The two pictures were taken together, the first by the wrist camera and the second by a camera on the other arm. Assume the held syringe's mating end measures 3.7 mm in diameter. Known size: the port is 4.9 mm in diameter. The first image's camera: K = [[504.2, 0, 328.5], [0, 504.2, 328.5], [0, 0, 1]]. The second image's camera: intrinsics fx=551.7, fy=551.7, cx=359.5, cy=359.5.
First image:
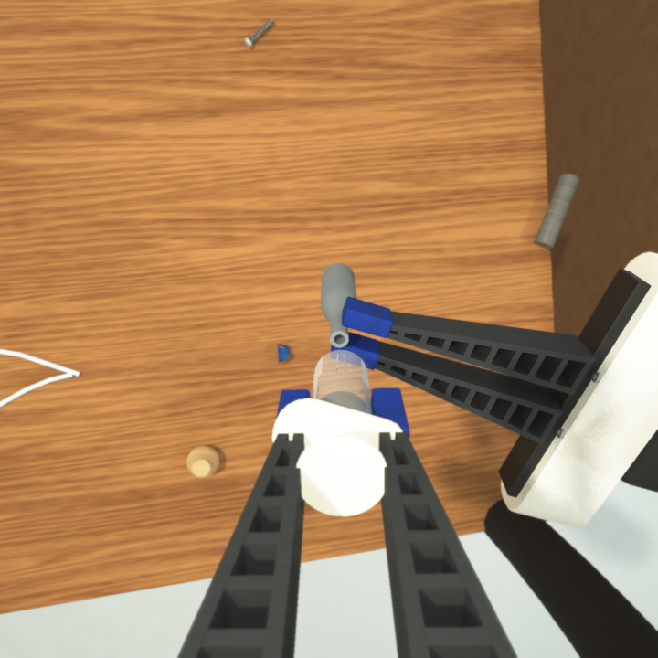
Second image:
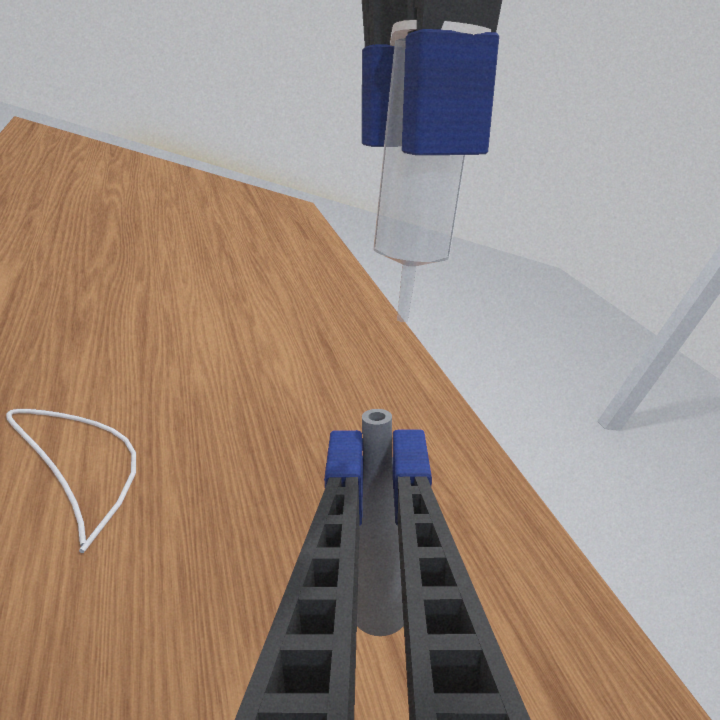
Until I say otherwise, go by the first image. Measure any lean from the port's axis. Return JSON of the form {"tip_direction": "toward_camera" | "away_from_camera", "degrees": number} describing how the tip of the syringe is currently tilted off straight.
{"tip_direction": "away_from_camera", "degrees": 7}
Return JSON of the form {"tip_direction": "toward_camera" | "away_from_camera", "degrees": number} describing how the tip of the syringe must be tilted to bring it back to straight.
{"tip_direction": "toward_camera", "degrees": 7}
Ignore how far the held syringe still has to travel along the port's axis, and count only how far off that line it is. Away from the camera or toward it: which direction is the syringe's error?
Toward the camera.
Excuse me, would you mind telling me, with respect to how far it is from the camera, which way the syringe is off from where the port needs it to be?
Too near the camera
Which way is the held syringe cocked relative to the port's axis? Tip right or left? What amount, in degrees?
0°
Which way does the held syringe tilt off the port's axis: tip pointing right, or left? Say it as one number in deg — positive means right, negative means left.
0
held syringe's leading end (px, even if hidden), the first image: [340, 355]
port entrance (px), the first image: [339, 339]
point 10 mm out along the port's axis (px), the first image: [339, 350]
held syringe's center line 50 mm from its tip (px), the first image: [341, 418]
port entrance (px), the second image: [376, 416]
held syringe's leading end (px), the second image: [402, 320]
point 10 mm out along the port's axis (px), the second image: [376, 384]
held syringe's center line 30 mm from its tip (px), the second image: [417, 202]
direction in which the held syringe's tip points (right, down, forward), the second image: [-0.10, 0.92, 0.38]
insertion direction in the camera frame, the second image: [0.03, 0.91, 0.42]
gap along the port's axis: 28.0 mm
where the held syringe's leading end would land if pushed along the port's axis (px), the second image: [401, 412]
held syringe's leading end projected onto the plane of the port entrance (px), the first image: [340, 324]
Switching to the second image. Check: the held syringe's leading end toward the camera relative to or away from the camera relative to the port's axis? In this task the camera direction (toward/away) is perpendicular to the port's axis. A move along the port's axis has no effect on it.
away
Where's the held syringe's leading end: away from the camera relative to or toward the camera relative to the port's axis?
away
